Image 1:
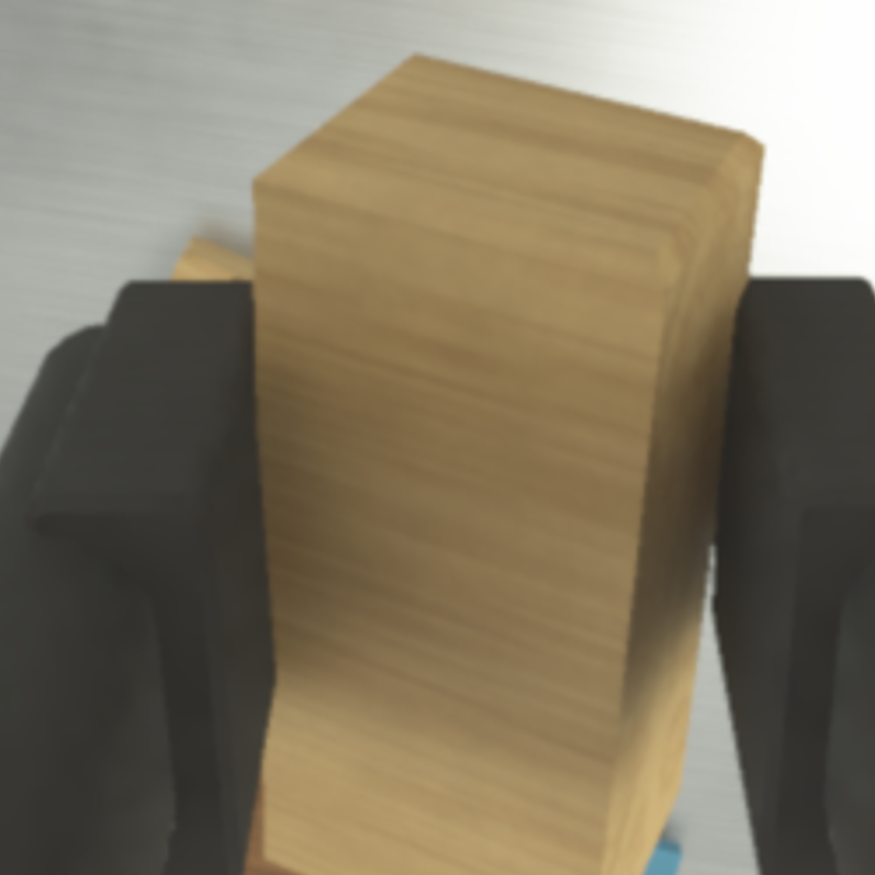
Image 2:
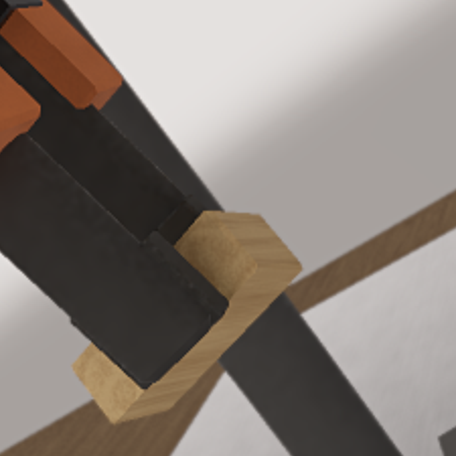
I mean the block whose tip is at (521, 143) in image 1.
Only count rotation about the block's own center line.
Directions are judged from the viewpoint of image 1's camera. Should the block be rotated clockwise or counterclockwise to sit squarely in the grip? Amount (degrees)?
24° counterclockwise

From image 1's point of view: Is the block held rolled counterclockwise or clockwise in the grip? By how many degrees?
24° clockwise

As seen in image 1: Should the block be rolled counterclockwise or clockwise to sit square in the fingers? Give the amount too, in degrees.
24° counterclockwise
